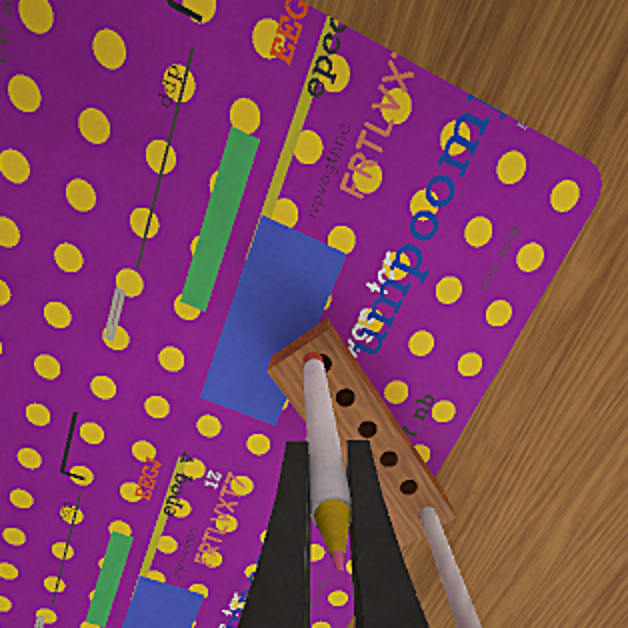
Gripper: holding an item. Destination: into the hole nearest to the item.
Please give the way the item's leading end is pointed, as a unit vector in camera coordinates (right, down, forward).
[-0.07, -0.40, 0.91]

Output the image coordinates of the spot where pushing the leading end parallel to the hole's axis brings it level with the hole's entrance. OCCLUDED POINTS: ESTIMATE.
[313, 354]

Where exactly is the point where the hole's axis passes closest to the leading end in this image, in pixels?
[321, 370]

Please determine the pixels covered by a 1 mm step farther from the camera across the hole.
2.6

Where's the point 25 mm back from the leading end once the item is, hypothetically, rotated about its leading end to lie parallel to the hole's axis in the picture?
[311, 382]

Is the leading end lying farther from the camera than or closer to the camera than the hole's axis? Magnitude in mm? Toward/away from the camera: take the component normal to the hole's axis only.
4 mm closer

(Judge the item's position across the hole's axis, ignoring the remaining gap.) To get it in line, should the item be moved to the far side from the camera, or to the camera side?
To the far side from the camera, 4 mm.

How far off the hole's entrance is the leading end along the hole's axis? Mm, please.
Hard to tell at this size: about 6 to 25 mm. A closer look would help.

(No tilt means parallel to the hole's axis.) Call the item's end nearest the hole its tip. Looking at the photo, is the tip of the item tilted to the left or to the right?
To the left.

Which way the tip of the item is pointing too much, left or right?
It points too much to the left.

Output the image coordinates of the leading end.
[312, 360]

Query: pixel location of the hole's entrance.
[321, 364]
